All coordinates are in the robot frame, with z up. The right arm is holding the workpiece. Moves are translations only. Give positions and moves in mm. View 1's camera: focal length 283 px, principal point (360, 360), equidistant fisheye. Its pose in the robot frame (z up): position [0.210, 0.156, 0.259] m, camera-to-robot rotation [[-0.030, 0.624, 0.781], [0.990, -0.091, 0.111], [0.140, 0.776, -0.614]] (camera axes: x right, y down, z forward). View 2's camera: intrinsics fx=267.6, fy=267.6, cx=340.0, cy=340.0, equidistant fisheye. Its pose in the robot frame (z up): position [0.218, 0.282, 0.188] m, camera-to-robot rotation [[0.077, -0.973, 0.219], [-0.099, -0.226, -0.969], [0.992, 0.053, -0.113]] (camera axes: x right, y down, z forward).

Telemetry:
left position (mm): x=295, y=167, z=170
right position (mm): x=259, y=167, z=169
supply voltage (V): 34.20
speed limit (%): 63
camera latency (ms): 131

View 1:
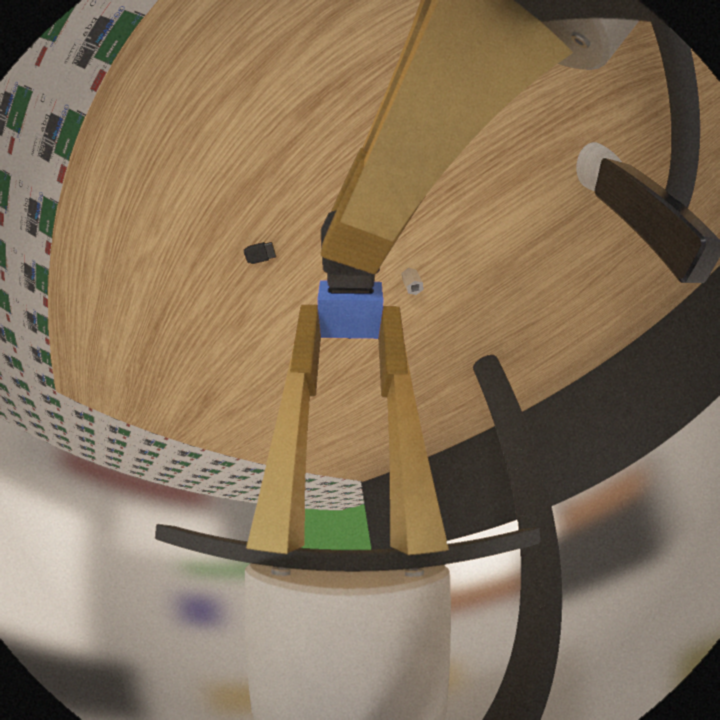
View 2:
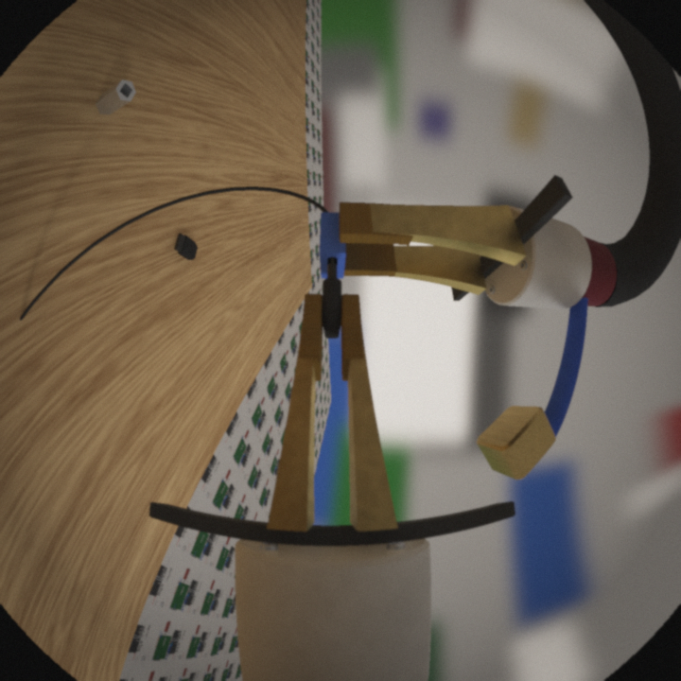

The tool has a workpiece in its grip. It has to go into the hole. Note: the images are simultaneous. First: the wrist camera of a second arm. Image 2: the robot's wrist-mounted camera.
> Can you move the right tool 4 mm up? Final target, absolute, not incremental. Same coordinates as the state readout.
x=259, y=167, z=173
